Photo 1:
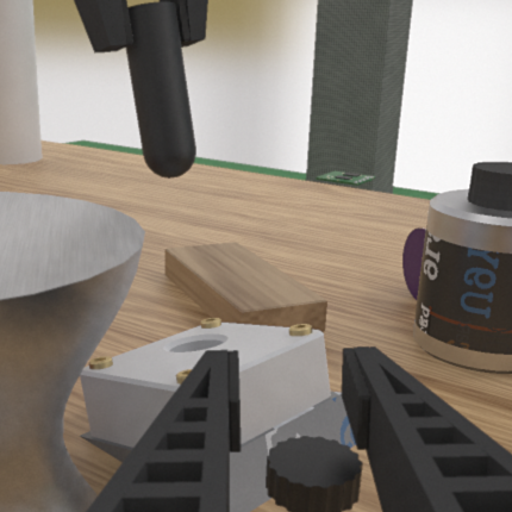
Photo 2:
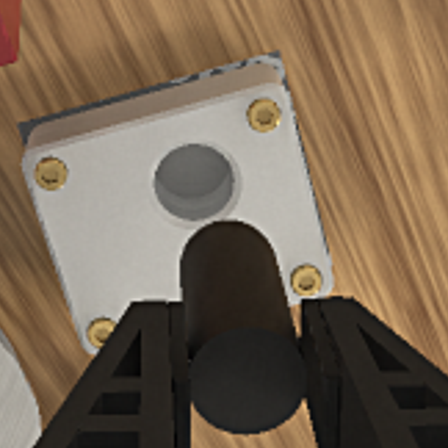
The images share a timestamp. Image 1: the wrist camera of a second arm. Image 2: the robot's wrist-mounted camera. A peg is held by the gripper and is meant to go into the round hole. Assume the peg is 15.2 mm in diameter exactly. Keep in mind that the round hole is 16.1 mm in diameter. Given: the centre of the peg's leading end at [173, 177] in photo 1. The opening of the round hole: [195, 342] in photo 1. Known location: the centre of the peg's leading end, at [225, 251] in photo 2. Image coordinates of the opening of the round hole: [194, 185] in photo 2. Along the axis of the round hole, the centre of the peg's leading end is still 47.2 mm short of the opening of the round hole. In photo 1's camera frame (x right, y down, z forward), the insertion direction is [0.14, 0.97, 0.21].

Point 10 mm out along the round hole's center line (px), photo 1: [190, 309]
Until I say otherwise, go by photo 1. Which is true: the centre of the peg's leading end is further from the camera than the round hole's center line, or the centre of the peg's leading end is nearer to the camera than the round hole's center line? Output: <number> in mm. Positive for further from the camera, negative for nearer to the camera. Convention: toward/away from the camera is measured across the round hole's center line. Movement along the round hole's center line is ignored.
5.2
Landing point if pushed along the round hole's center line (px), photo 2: [210, 164]
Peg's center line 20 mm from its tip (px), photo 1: [162, 105]
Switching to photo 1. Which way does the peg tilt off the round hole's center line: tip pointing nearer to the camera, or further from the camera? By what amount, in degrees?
0.0 degrees
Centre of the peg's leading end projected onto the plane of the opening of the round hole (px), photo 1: [198, 338]
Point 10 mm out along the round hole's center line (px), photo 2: [196, 201]
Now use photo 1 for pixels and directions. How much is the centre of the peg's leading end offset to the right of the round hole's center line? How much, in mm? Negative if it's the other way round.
0.9
